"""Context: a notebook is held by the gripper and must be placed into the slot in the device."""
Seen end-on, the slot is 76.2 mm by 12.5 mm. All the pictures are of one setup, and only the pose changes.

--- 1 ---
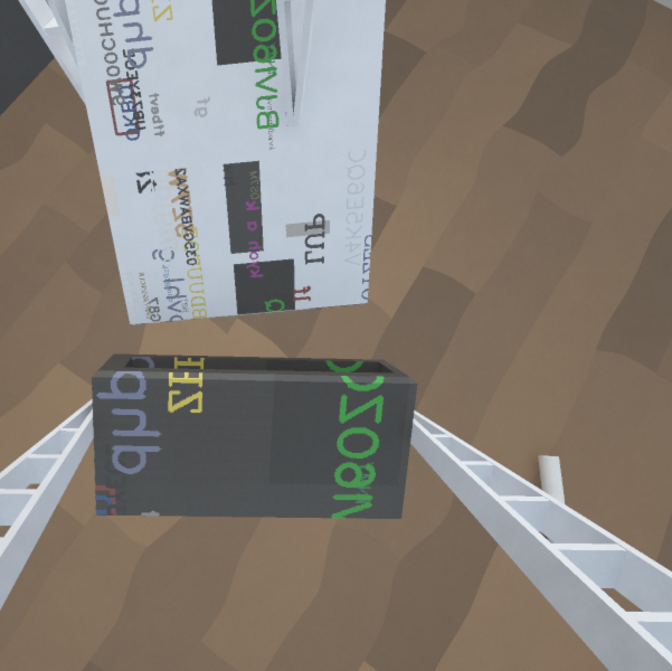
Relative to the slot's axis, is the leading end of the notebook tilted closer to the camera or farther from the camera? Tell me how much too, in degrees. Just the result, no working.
farther, 15°

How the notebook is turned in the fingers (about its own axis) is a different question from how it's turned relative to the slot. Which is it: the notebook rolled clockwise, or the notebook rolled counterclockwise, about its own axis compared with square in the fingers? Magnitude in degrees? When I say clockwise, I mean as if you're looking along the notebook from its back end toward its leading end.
counterclockwise, 20°

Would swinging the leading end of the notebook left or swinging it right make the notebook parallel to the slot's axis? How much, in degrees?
left, 6°

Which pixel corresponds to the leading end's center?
(247, 310)

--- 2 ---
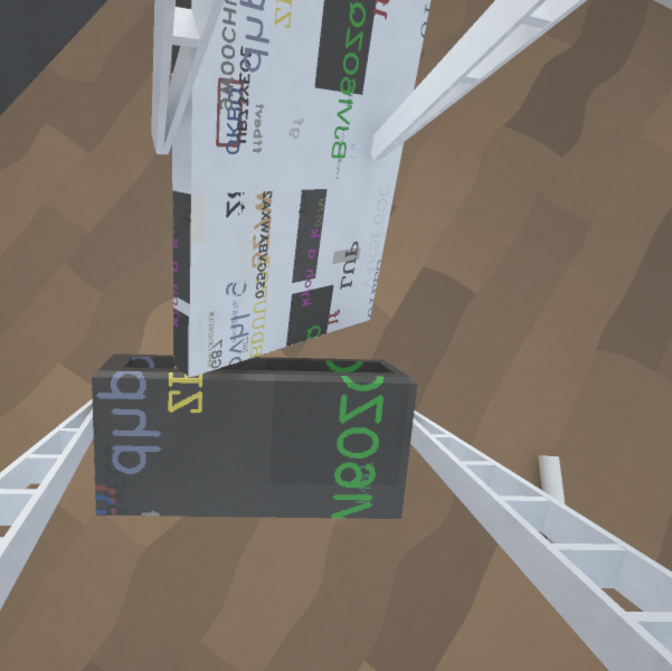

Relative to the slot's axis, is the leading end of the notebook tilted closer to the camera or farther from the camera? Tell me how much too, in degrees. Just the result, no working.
farther, 13°

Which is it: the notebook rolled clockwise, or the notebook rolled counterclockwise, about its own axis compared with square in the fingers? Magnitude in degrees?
counterclockwise, 12°

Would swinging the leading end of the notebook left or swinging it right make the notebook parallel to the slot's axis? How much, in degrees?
right, 2°

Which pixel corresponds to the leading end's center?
(284, 340)
